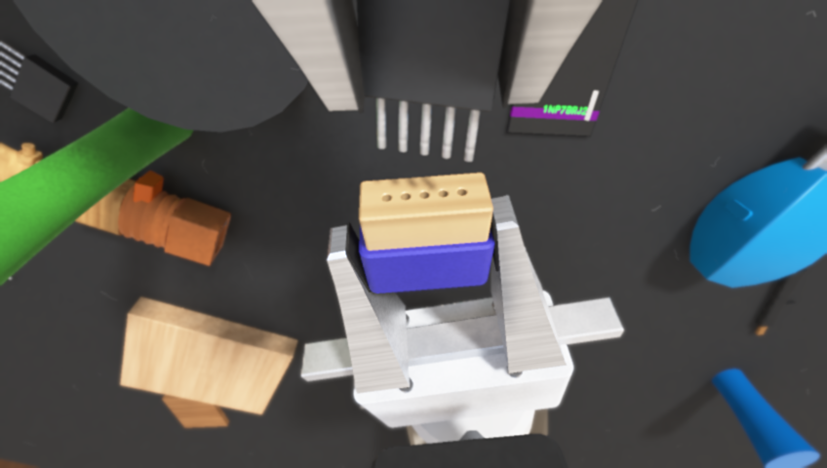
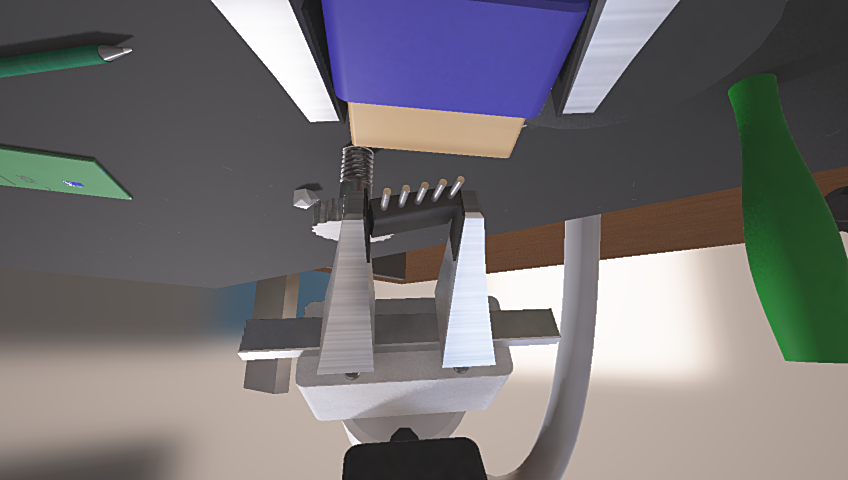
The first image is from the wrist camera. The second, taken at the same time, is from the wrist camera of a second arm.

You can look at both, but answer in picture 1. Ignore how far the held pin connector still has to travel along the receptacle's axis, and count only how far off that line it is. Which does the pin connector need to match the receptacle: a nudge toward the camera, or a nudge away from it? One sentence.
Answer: It needs a nudge away from the camera.

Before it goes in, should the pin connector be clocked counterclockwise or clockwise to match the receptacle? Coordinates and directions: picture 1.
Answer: counterclockwise

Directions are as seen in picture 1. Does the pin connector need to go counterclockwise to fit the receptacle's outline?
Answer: Yes

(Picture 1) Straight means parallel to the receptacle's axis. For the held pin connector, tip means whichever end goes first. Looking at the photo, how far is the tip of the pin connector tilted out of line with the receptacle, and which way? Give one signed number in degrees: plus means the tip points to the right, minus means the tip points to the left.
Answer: -5°

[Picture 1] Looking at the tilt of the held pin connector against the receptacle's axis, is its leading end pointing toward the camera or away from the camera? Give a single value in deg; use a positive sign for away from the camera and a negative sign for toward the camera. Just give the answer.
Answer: -14

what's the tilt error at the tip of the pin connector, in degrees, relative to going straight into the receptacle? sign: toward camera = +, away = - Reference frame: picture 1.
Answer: +14°

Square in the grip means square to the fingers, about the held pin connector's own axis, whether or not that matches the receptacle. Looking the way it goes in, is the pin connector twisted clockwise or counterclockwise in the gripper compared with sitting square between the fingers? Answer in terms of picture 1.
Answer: It's twisted clockwise in the gripper.

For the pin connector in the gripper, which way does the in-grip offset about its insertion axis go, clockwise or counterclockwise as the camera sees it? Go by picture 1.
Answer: clockwise
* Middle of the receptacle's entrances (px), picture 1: (424, 194)
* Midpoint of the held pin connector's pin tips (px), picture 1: (424, 153)
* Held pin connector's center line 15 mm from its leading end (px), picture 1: (430, 48)
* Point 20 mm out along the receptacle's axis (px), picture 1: (421, 95)
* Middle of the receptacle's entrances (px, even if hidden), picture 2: (432, 129)
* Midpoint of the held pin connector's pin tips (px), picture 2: (425, 185)
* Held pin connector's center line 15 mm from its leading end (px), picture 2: (412, 212)
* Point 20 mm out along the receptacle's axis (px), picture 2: (421, 202)
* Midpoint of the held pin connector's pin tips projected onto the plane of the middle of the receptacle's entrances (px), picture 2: (431, 140)
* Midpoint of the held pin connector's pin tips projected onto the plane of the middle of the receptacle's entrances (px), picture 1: (425, 203)
